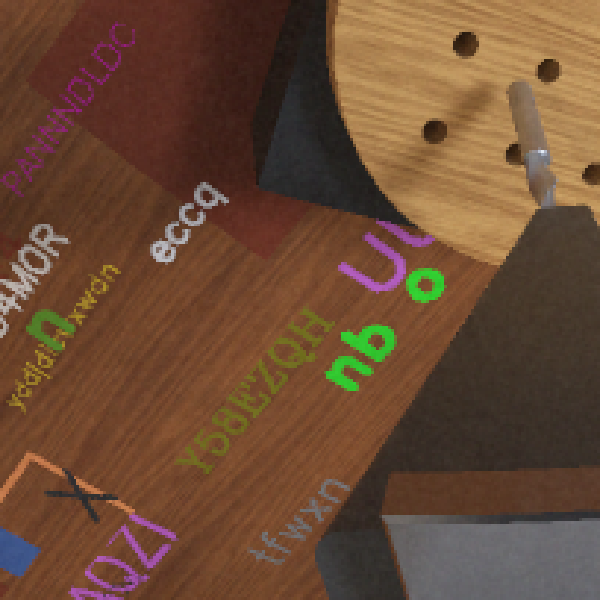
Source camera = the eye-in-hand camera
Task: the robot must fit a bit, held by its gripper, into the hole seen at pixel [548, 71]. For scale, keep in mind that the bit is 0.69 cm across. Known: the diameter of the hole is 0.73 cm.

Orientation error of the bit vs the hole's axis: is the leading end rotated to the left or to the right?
Right
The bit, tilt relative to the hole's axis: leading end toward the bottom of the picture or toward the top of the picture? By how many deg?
17.2 deg up
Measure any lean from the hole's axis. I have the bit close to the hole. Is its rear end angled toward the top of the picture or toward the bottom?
Bottom
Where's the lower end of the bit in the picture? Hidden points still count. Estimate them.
[518, 89]
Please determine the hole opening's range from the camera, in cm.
25.4 cm
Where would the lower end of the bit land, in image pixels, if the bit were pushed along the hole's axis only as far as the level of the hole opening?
[505, 78]
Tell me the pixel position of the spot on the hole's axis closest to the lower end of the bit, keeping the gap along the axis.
[563, 82]
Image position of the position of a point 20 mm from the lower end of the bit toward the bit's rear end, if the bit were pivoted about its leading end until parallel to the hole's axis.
[543, 112]
